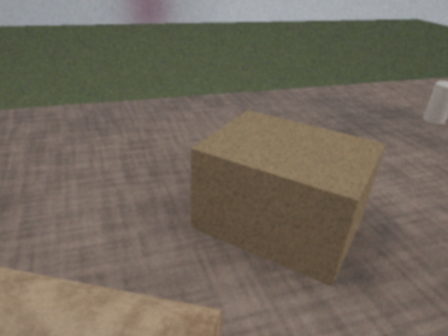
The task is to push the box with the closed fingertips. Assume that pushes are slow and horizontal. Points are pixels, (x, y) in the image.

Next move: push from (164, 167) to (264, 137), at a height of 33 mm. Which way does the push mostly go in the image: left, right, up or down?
right

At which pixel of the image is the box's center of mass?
(284, 187)

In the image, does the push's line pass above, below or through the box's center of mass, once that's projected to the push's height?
Above it

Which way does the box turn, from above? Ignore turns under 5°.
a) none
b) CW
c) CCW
b
